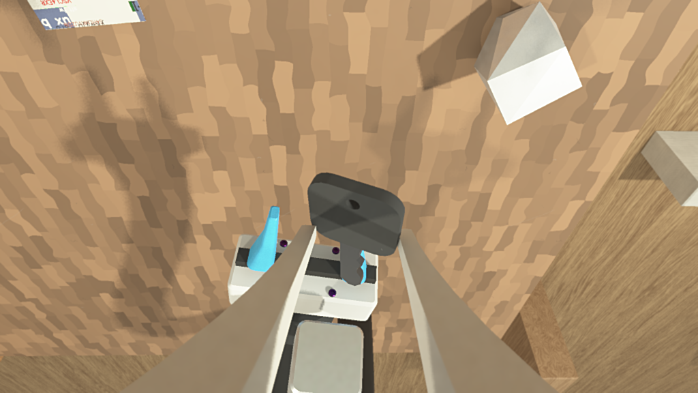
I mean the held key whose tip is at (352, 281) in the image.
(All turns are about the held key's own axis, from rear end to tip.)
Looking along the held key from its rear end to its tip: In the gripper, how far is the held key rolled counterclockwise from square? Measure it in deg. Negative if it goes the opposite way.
-19
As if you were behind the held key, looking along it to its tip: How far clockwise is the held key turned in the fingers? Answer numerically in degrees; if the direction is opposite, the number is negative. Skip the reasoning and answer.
19
